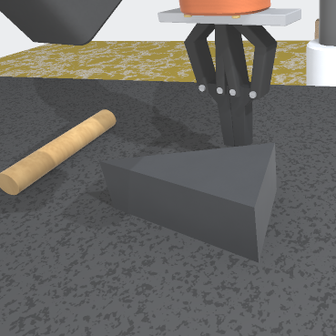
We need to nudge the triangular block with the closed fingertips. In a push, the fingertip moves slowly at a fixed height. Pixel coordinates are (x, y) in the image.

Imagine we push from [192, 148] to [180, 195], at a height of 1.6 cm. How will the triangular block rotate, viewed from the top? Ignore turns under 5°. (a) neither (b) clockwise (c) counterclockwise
c
